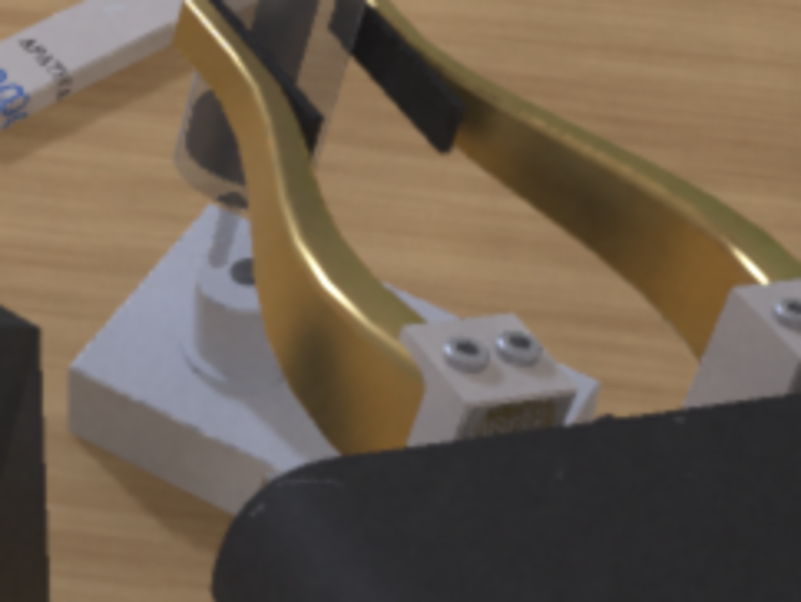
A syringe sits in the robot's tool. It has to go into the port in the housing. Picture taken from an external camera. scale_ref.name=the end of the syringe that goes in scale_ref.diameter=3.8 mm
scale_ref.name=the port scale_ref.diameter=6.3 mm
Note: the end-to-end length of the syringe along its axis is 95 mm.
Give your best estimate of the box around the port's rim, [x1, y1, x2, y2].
[230, 258, 267, 286]

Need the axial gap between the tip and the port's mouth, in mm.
6.1 mm

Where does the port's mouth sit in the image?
(248, 272)

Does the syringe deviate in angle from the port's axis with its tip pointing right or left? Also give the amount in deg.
left, 10°

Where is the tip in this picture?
(216, 262)

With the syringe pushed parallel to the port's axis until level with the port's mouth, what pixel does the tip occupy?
(215, 287)

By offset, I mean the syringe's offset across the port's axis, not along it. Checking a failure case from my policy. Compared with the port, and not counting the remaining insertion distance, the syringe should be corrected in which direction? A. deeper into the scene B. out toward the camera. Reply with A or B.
A

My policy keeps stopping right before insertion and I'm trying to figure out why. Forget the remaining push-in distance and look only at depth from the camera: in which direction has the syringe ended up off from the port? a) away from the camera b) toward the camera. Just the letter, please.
b

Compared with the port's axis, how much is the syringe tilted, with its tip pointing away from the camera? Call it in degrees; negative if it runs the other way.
-14
